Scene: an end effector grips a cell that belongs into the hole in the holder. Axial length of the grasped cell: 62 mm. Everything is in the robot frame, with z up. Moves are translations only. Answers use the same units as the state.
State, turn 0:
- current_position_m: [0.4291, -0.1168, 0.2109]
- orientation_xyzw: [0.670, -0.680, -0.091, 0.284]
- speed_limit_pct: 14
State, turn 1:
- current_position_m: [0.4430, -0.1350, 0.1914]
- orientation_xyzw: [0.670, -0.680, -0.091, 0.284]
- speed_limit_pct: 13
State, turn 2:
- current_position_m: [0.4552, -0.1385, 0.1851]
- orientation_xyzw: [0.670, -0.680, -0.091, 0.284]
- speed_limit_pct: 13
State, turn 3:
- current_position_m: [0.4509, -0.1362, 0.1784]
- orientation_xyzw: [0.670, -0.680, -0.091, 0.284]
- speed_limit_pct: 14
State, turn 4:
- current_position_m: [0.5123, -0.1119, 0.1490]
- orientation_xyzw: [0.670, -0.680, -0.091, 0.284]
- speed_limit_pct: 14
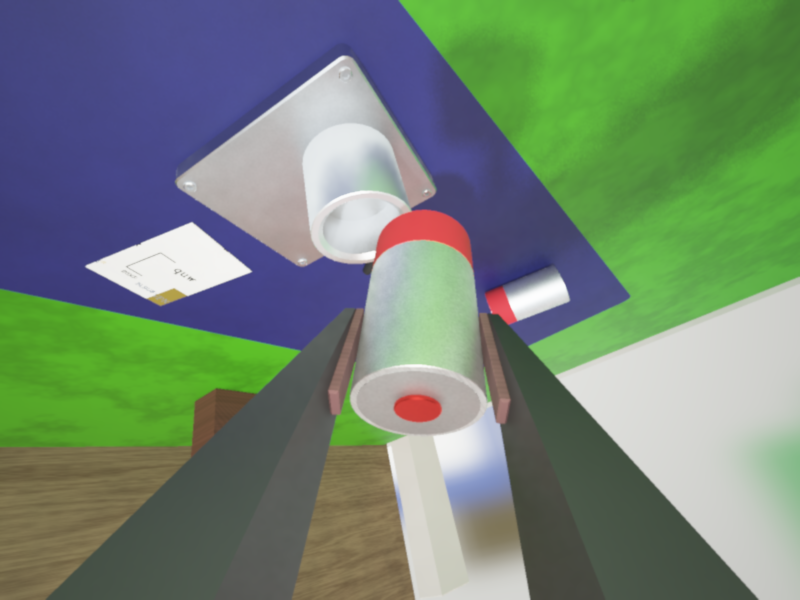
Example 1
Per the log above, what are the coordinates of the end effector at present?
[0.5123, -0.1119, 0.1490]
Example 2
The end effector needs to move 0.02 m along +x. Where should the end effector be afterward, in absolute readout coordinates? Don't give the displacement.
[0.5323, -0.1119, 0.1490]
